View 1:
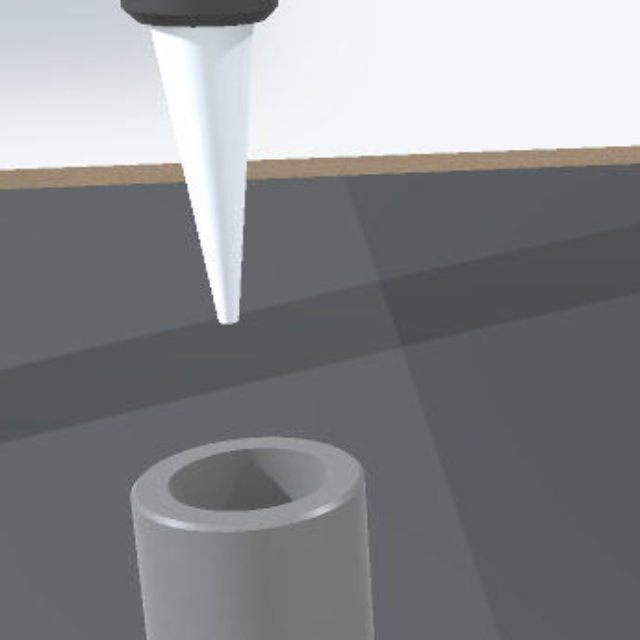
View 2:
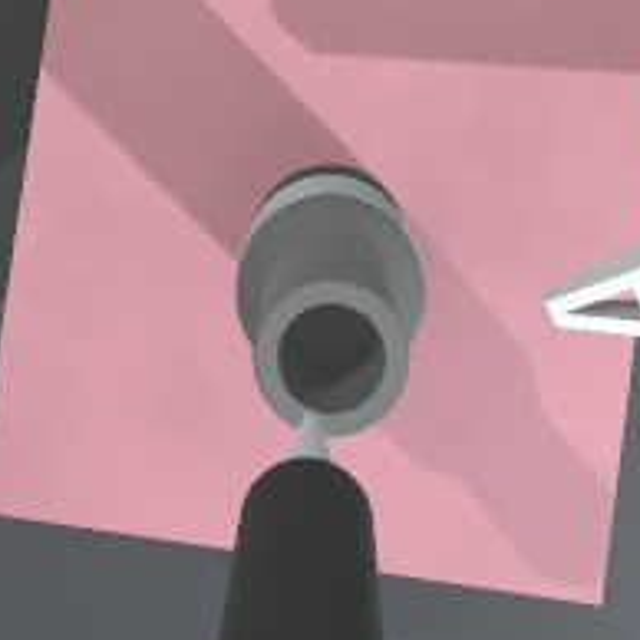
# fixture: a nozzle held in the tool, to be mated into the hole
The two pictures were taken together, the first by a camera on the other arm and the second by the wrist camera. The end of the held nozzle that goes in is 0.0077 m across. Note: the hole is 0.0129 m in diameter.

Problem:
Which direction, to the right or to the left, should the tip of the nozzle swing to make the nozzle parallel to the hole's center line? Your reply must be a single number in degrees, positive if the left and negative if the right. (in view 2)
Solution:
0
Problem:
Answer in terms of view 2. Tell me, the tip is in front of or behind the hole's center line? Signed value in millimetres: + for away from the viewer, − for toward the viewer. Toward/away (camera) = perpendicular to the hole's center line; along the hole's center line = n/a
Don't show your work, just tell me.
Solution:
3
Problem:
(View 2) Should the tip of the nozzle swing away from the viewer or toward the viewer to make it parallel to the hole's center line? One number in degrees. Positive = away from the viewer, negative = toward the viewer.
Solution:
0
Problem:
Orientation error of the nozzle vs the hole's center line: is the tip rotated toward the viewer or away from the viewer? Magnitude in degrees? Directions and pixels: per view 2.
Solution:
0°
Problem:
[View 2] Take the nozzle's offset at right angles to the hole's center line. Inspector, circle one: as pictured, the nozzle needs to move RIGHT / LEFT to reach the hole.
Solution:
Right
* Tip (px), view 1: (228, 320)
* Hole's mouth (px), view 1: (249, 478)
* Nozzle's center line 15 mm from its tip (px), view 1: (212, 138)
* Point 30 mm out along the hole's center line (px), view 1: (218, 116)
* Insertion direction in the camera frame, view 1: [-0.02, 0.94, 0.34]
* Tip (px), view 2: (311, 419)
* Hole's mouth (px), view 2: (331, 358)
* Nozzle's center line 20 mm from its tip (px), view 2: (307, 499)
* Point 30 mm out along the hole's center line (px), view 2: (332, 456)
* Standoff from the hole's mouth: 13 mm
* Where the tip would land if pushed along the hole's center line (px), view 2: (312, 382)
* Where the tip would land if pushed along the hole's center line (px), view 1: (241, 462)
